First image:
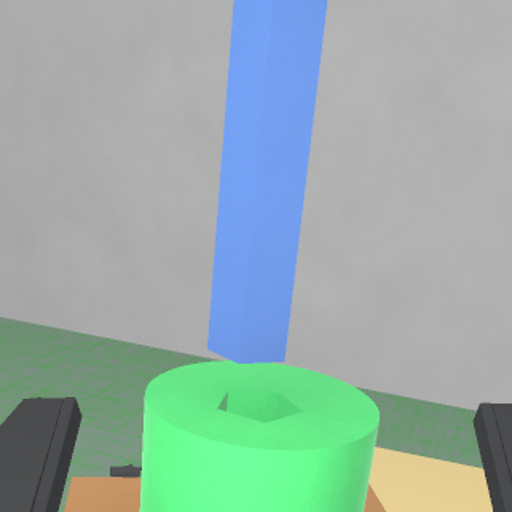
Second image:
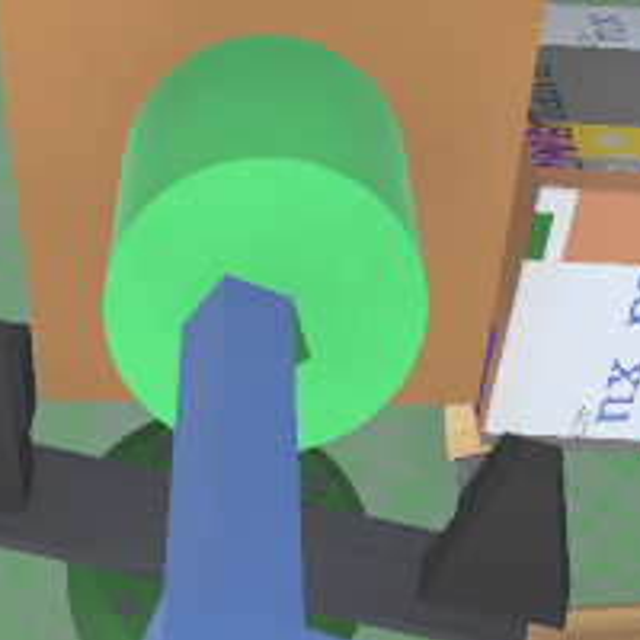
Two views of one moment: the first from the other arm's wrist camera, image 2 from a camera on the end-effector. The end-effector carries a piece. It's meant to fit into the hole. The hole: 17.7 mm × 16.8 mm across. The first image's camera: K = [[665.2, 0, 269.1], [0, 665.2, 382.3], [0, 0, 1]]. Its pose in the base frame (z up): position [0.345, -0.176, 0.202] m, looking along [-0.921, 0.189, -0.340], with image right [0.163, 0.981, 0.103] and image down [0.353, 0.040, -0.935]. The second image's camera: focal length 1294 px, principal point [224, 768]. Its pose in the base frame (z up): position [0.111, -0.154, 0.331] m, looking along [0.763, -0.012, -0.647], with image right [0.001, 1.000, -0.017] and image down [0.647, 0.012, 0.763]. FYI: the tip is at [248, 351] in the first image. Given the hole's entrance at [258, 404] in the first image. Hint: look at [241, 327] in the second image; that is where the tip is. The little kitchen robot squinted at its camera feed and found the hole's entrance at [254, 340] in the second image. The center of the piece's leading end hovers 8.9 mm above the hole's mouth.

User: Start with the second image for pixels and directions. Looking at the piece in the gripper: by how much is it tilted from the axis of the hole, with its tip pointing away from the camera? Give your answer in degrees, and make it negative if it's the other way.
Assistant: 0

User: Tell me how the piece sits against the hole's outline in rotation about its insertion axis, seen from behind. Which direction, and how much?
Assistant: Clockwise, 21 degrees

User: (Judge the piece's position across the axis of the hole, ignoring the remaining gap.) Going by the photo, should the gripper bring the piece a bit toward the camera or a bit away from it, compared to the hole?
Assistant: A bit away from the camera, 7.4 mm.

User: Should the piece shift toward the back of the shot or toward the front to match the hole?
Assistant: Toward the back

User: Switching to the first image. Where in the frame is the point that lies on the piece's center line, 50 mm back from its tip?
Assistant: [273, 94]

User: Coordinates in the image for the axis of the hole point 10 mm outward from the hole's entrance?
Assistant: [263, 358]

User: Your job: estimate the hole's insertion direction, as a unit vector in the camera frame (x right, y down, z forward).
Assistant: [-0.10, 0.93, 0.34]

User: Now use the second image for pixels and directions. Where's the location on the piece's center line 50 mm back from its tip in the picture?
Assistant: [238, 555]

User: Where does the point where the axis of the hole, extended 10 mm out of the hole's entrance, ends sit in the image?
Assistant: [254, 377]

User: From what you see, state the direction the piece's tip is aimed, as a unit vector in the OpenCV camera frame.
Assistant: [0.02, -0.77, 0.64]

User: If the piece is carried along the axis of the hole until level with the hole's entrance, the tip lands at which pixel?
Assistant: [241, 295]

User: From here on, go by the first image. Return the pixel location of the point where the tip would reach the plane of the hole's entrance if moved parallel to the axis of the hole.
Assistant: [244, 391]

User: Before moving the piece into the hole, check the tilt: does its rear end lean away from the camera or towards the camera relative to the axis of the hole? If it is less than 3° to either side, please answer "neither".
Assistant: neither
